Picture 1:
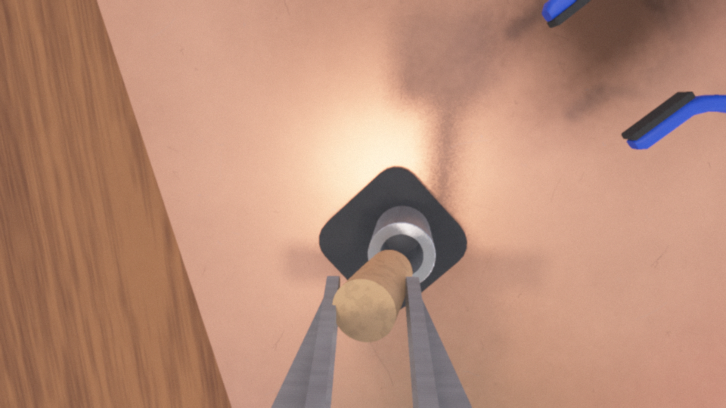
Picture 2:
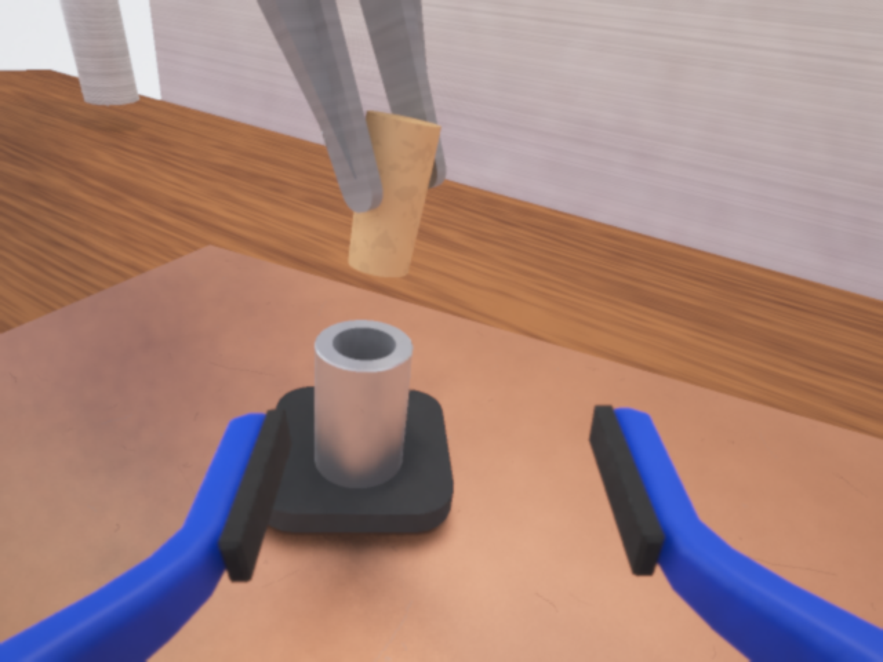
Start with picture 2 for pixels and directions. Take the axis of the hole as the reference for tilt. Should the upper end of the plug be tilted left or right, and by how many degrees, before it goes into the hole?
Left, 6 degrees
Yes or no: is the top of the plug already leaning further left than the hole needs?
no
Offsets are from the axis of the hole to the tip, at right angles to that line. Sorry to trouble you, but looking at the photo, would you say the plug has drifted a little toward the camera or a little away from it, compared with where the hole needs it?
away
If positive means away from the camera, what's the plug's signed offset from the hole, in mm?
+2.8 mm
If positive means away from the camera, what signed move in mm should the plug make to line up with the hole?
-2.8 mm
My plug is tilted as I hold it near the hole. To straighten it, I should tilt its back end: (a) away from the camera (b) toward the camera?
b
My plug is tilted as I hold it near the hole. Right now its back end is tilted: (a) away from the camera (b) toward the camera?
a
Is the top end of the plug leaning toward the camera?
No
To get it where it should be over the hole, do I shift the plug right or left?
left
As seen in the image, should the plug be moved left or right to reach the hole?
Left
